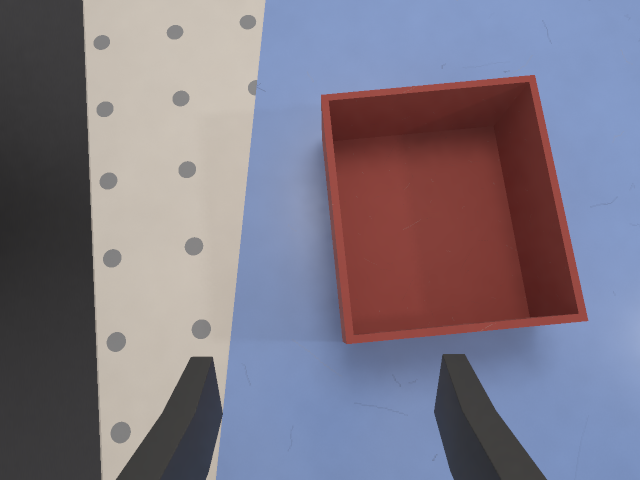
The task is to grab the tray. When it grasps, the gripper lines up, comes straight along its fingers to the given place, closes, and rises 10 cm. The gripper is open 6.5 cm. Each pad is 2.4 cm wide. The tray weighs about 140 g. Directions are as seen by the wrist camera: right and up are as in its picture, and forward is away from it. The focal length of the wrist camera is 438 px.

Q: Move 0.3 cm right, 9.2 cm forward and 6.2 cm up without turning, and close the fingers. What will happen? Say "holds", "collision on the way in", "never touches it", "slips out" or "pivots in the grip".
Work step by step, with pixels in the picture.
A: Open fingertips: [266, 202] and [395, 200]
Their height above the table: 6.8 cm
Way in: clear.
Between the pads: nothing. They close 0.5 cm short of it.
Answer: never touches it

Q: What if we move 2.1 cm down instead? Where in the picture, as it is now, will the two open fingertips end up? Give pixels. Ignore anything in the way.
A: [218, 458] and [437, 457]

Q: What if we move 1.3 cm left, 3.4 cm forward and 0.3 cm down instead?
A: [205, 363] and [379, 361]

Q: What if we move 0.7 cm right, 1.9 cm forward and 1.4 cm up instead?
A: [252, 326] and [444, 324]

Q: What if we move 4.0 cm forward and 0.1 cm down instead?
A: [242, 355] and [409, 353]

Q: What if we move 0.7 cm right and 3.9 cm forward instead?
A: [259, 352] and [428, 351]

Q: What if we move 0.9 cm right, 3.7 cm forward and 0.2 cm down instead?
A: [263, 358] and [434, 357]

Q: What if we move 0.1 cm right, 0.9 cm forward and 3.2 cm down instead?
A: [229, 477] and [434, 476]

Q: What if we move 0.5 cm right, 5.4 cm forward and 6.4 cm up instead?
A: [259, 190] and [414, 188]
